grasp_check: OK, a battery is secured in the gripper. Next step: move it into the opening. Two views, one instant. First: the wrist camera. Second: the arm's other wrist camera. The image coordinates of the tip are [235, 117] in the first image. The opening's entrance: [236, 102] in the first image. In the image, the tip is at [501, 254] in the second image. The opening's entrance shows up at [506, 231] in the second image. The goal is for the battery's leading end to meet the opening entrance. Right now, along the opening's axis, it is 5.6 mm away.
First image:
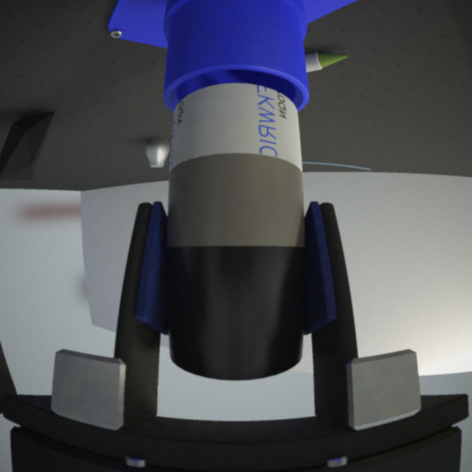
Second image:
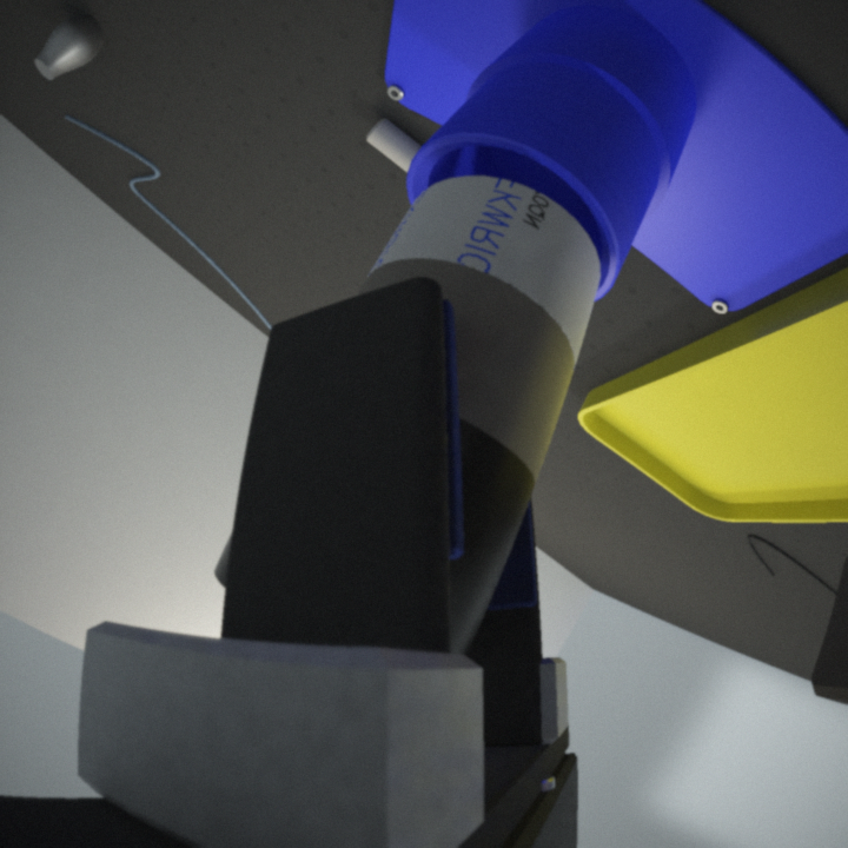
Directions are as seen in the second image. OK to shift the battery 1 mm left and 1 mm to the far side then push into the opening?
Not yet. Swing the battery's tail end 6.9° left and 6.1° to the far side, pivoting on its tip. Then make that move, and push it straight in.
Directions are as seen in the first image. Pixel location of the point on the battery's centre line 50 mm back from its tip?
[236, 311]
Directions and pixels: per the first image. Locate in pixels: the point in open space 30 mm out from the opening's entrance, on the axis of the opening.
[237, 208]
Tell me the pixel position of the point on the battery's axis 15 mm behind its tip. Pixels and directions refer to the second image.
[469, 325]
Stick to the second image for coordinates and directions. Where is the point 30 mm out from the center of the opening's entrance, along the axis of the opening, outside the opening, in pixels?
[413, 370]
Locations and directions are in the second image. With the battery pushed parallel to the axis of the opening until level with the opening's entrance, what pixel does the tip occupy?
[516, 232]
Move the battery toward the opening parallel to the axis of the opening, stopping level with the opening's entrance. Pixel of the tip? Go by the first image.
[235, 99]
